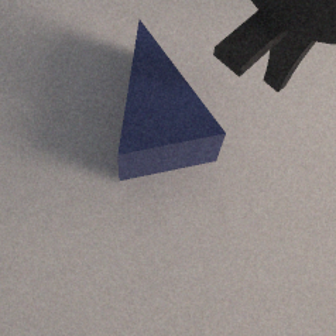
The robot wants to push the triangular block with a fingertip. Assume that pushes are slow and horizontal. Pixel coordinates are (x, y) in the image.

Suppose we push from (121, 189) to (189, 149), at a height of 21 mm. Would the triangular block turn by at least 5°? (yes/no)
yes
